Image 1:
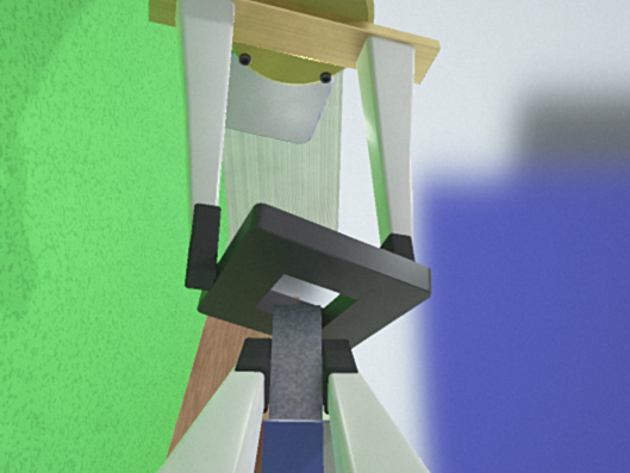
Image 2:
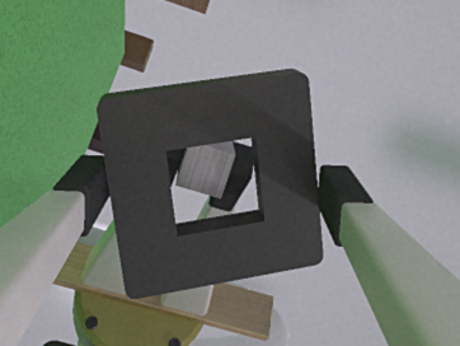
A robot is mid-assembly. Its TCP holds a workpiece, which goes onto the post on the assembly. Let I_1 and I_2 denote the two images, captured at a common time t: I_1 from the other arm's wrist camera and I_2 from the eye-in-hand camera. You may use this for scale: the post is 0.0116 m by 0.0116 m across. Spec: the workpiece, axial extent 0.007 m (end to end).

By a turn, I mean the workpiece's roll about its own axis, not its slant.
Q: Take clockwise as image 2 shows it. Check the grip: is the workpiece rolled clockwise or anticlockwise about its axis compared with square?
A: Anticlockwise
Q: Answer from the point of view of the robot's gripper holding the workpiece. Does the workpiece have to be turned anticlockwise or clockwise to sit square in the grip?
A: Clockwise
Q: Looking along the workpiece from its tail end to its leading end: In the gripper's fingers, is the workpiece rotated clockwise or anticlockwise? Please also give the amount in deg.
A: 9 deg anticlockwise
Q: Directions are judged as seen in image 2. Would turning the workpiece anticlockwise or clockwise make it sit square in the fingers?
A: Clockwise
